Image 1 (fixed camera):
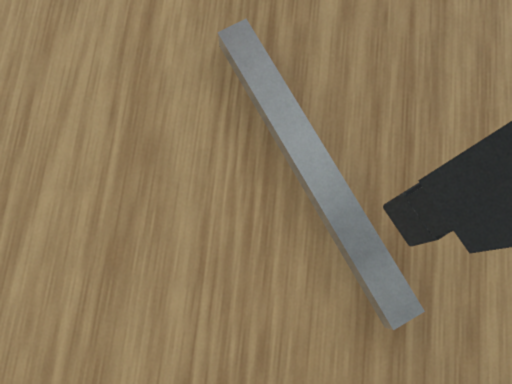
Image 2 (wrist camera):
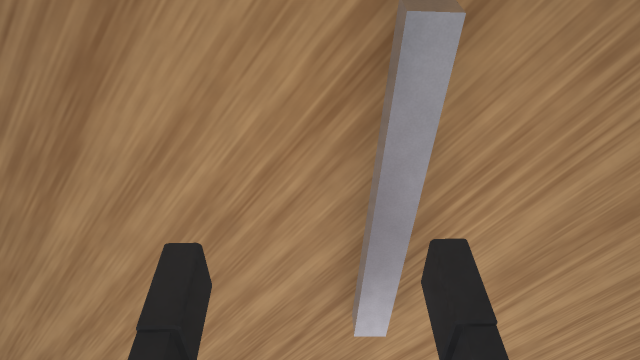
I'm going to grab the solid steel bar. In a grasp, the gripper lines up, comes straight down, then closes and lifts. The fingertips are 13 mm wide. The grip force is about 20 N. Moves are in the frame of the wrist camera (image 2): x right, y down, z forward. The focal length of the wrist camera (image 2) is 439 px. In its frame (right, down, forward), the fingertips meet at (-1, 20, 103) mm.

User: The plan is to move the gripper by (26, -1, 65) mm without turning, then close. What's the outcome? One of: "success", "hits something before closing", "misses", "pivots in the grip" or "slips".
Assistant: misses

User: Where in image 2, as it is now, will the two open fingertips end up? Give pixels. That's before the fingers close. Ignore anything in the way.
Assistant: (318, 228) and (451, 226)

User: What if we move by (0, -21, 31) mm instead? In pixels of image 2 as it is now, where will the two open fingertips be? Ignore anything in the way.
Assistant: (233, 175) and (400, 173)

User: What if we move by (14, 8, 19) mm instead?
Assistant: (274, 280) and (458, 277)

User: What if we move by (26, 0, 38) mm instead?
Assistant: (317, 242) and (475, 239)

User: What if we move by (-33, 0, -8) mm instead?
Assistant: (45, 272) and (282, 268)

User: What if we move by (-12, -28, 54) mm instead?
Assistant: (212, 157) and (355, 155)
